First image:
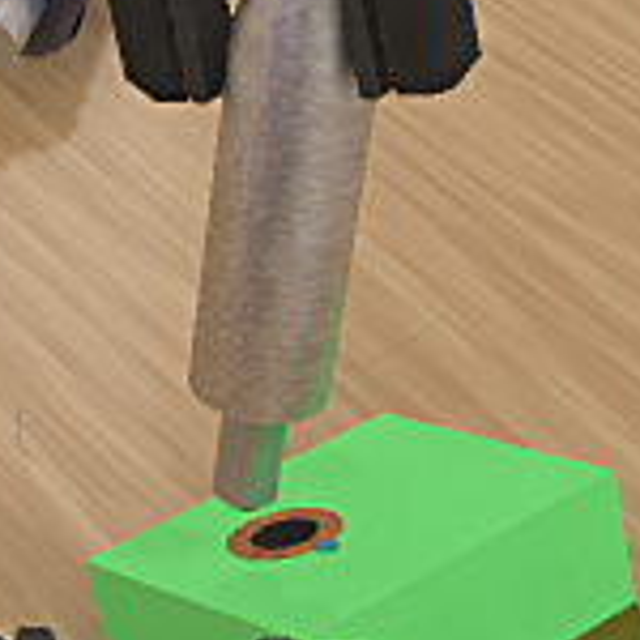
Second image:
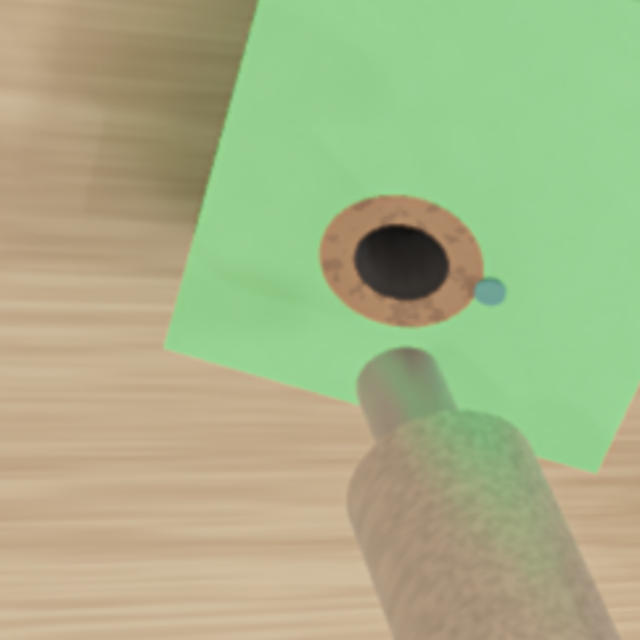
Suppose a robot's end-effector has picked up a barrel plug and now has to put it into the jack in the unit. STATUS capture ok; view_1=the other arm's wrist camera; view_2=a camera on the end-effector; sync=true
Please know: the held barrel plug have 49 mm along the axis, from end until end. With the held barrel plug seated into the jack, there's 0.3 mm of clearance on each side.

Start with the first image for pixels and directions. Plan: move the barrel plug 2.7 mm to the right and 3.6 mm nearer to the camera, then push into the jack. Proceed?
Not yet. That move goes the wrong way. Swing the barrel plug's tail end 17° to the left and 13° further from the camera, pivoting on its tip. Move the barrel plug 2.7 mm to the right and 3.6 mm further from the camera. Then push it straight in.
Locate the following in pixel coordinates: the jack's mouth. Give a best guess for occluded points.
(284, 534)
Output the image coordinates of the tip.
(243, 498)
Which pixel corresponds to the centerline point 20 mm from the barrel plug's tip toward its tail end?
(272, 288)
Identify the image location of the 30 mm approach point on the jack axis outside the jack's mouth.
(214, 201)
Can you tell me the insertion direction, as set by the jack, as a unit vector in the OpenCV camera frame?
[0.20, 0.92, 0.35]
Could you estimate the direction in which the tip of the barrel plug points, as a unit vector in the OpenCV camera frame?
[-0.11, 0.85, 0.52]
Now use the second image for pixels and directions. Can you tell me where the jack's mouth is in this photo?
(401, 262)
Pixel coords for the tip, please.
(395, 374)
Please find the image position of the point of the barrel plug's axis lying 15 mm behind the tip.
(460, 531)
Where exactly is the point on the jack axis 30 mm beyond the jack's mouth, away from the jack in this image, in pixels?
(340, 603)
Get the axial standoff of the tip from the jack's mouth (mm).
5.5
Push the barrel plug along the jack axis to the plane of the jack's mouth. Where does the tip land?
(404, 319)
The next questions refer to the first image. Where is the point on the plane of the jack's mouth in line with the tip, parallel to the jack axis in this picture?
(256, 557)
